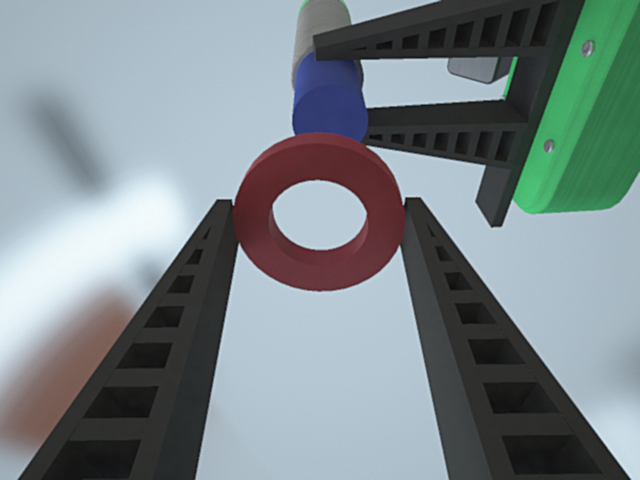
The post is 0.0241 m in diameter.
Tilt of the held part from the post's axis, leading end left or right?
right
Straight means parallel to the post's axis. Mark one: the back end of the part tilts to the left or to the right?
left
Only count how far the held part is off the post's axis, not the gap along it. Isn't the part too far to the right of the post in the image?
No
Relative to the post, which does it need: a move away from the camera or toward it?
toward
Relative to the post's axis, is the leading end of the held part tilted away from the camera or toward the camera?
away
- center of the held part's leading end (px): (319, 211)
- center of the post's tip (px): (329, 122)
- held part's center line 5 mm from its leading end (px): (318, 220)
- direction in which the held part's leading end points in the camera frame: [0.05, -0.55, 0.84]
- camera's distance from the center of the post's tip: 13.5 cm
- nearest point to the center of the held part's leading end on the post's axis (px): (333, 174)
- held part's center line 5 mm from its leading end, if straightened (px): (319, 222)
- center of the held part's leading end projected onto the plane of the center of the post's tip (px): (318, 156)
